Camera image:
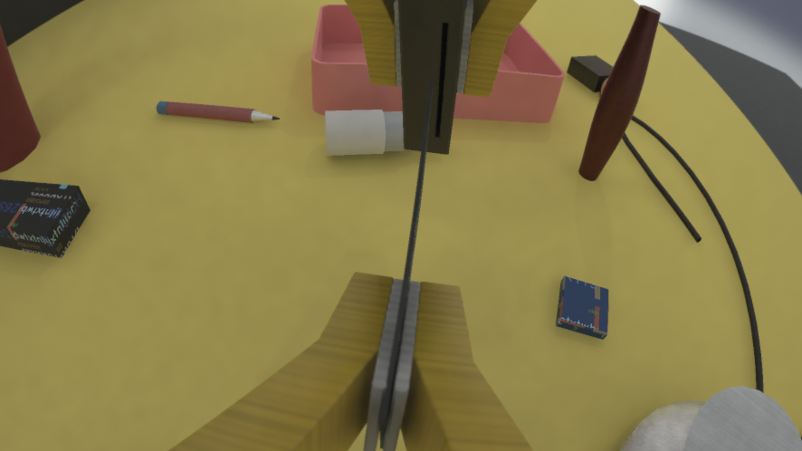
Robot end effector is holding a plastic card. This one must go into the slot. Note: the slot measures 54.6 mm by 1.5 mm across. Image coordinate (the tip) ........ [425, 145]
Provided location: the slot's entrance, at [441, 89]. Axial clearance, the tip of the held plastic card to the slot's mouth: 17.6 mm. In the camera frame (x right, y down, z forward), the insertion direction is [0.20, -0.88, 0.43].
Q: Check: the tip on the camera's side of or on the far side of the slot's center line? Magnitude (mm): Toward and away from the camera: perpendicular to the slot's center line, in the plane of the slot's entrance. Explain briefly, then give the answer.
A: Tip at [425, 145], slot at [441, 89]
Gap along the axis ≈ 17.6 mm
Pushed straight in, it lands at [432, 102]
Its miss has a component of 14.5 px away from the camera
Scale that way ≈ 1.99 px/mm
Offset = 14.5 / 1.99 = 7.3 mm
So: 7.3 mm to the far side
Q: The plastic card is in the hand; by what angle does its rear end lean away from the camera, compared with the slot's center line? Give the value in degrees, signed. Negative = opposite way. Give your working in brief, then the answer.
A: If it were straight, the plastic card would be seen about 56° from end-on
It's seen about 46° from end-on
Its rear end leans 56 - 46 = 10° towards the camera, so its tip points away from the camera
So: -10
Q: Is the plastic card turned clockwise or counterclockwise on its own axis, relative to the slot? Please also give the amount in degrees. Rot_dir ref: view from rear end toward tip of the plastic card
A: 1 degree clockwise
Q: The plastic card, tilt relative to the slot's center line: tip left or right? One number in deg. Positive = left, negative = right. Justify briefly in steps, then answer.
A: Tip at [425, 145]
50 mm back along its center line: [405, 293]
If it were straight, that would be at [399, 303]
The difference has a component of 5.0 px right
At about 3.95 px/mm, that's 5.0 / 3.95 = 1.3 mm
Its rear end leans asin(1.3 / 50) = 1° that way, so its tip points left
So: 1
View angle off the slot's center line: 48 degrees
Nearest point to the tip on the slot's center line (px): [435, 132]
